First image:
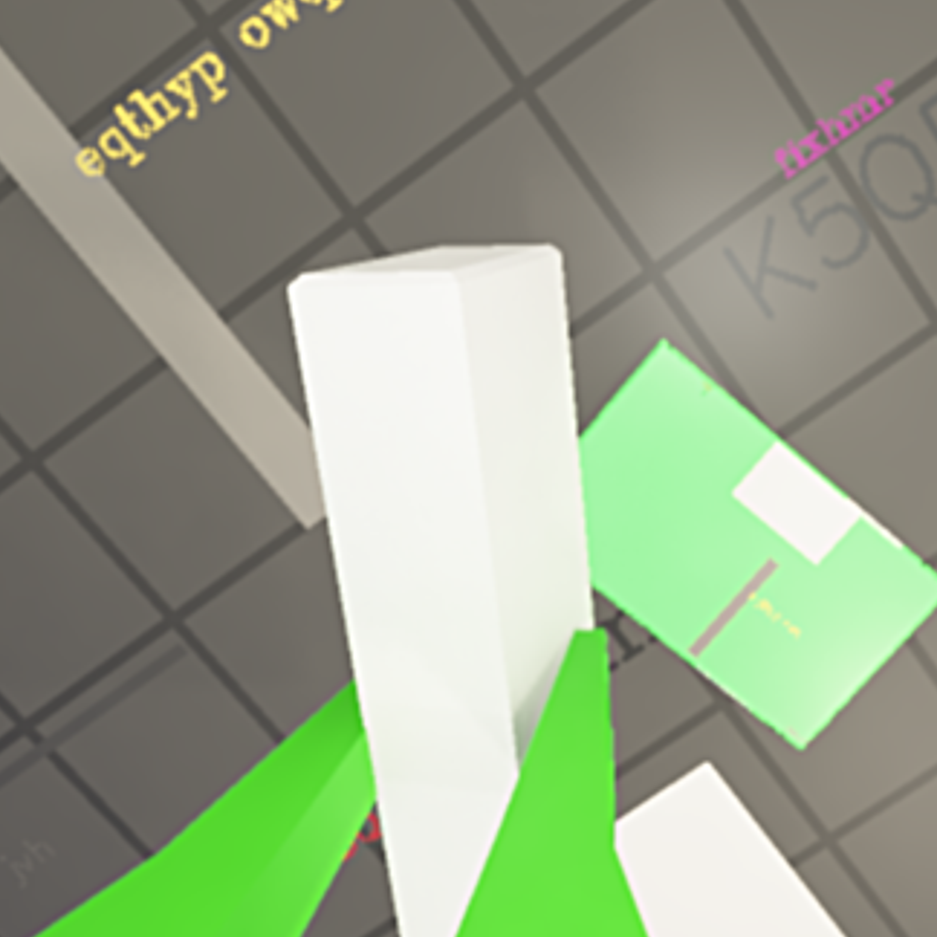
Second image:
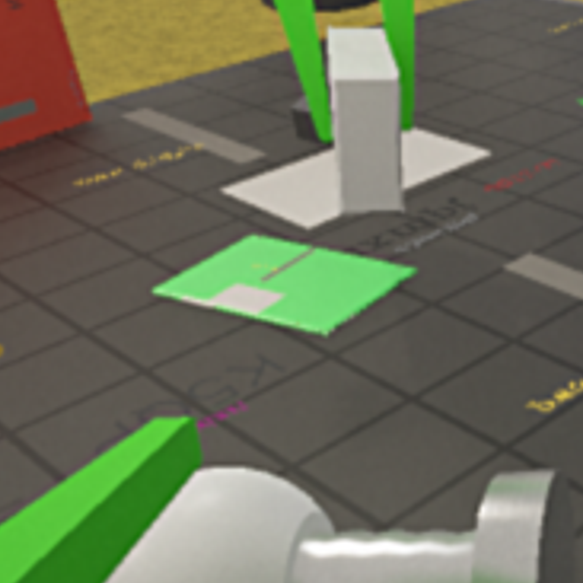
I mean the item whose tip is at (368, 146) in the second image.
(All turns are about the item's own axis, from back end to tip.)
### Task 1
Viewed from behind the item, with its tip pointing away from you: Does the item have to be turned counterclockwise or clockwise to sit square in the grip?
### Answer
Clockwise
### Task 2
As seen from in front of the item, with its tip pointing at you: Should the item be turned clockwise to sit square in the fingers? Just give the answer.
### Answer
No
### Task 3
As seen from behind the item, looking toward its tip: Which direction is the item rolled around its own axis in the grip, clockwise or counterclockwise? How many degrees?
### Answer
6 degrees counterclockwise
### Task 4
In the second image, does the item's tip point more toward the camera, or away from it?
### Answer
Toward
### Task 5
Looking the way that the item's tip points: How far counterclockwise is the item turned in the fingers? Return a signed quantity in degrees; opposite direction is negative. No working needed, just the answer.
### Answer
+6
